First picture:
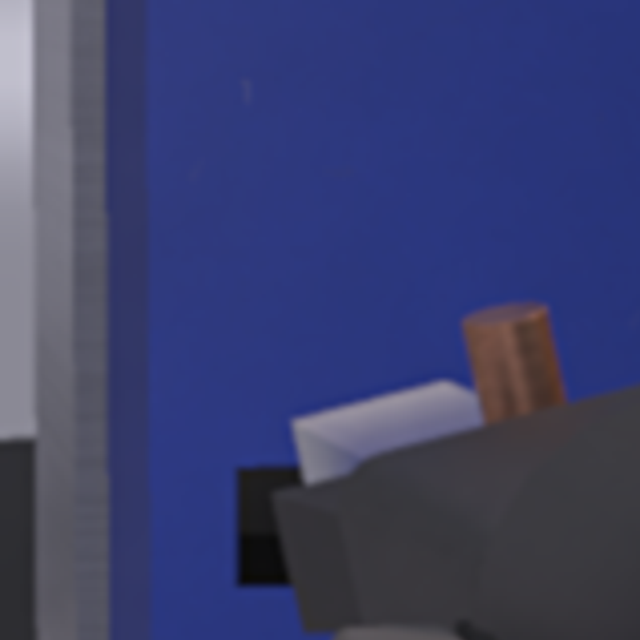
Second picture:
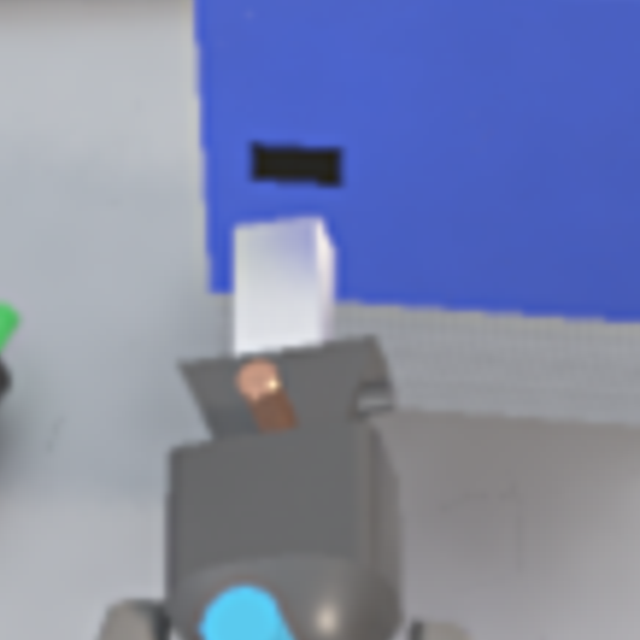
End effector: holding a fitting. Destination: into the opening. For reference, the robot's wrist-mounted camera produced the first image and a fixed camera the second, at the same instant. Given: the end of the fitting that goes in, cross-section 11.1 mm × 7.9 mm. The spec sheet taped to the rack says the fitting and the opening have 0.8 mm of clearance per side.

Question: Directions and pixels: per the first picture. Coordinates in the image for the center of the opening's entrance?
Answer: x=319, y=526
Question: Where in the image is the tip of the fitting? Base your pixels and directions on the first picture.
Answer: x=378, y=454
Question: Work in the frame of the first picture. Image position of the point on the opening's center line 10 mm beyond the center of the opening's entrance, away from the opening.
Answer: x=349, y=554
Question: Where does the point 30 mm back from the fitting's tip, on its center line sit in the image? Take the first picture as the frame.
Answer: x=555, y=545
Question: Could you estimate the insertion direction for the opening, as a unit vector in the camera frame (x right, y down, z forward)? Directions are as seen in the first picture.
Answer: [0.03, -0.07, 1.00]
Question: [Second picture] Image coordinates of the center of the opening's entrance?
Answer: x=295, y=165
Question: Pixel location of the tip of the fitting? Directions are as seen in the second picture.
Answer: x=283, y=237
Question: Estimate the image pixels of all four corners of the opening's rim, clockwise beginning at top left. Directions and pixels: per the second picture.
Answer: x=248, y=141, x=342, y=148, x=342, y=188, x=250, y=181
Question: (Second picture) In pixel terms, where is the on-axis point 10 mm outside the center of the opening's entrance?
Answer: x=288, y=226
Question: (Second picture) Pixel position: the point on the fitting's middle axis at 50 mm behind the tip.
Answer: x=284, y=578
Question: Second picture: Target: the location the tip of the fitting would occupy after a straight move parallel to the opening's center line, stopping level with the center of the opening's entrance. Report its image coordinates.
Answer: x=297, y=128
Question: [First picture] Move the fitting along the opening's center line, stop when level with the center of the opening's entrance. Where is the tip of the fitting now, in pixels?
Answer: x=323, y=414
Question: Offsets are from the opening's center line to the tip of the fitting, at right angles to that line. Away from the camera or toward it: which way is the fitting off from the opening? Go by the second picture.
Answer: toward
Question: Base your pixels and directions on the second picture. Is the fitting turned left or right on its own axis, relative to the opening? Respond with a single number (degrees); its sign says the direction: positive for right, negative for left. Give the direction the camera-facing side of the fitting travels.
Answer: -13
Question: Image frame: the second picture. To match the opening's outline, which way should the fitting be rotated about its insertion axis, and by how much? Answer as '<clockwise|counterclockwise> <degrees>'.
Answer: clockwise 13
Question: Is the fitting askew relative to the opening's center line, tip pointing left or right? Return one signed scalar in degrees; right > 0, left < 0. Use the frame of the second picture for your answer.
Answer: -6
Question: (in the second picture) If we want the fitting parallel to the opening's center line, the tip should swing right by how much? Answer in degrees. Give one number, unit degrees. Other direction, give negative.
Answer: 6
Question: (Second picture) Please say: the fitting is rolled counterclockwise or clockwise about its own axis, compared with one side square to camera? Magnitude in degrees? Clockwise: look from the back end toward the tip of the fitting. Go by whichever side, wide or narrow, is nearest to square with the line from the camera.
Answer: Unclear from this view: somewhere between 10° counterclockwise and 40° counterclockwise. A closer look or another angle would help.
